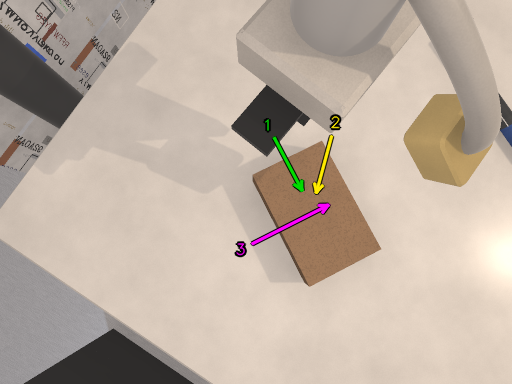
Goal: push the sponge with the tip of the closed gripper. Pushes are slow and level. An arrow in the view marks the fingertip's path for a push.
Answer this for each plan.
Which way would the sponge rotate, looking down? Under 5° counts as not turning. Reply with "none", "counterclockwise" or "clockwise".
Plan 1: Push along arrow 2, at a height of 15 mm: counterclockwise
